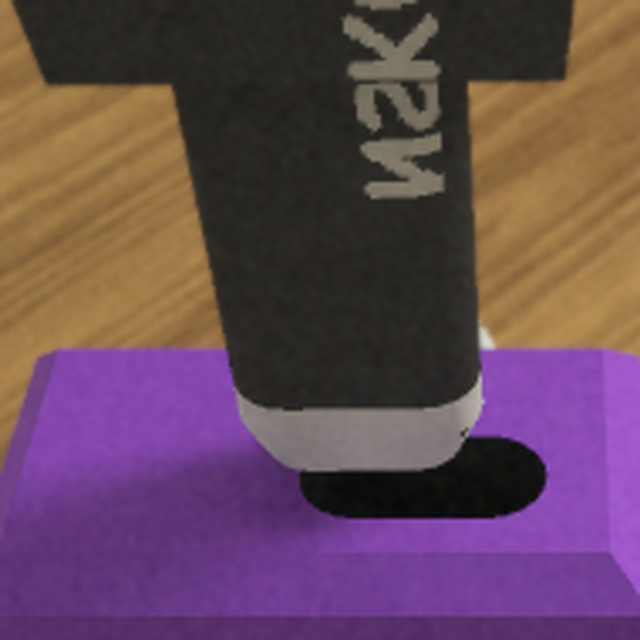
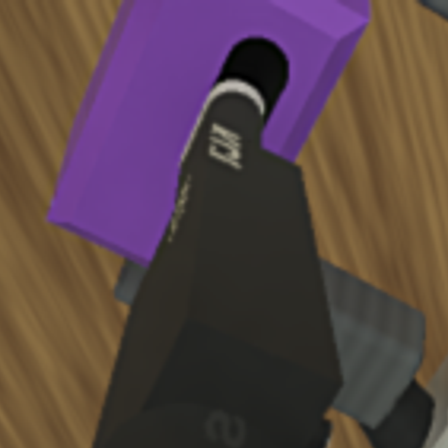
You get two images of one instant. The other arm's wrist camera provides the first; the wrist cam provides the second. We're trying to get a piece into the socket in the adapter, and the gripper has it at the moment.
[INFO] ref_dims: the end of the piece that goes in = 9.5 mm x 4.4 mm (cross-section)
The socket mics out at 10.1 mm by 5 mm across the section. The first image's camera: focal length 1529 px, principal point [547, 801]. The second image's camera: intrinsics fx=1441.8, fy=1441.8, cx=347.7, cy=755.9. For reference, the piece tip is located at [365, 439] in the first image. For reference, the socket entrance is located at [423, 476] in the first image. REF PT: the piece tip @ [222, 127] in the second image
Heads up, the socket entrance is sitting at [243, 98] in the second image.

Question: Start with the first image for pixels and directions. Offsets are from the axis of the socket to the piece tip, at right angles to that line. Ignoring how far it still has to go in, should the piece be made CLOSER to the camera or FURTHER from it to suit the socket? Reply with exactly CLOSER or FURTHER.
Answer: CLOSER
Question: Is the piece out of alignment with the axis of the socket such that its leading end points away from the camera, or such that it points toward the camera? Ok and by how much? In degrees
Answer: 1 deg away
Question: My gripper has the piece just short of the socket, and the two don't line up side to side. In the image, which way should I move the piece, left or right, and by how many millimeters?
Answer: Right, 2 mm
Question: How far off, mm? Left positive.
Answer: 2 mm
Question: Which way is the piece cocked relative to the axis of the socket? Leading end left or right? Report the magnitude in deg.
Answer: 0 deg
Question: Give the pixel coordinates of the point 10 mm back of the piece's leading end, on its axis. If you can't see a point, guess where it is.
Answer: [337, 216]
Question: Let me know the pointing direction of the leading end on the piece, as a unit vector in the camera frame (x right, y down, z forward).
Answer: [0.00, 0.58, 0.81]
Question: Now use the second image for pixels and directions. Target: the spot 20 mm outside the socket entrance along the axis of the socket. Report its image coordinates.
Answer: [227, 230]
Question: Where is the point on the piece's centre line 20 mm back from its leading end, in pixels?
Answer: [209, 265]
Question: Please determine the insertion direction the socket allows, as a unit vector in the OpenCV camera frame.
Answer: [0.01, -0.75, 0.66]
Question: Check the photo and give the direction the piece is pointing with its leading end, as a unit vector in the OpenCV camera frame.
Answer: [-0.01, -0.76, 0.65]
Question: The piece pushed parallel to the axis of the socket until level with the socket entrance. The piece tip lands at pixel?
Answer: [223, 119]
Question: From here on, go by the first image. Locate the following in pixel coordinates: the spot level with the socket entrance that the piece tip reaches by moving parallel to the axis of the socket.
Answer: [368, 465]
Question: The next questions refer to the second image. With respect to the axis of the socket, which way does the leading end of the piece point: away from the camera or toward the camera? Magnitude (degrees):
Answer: 0 deg
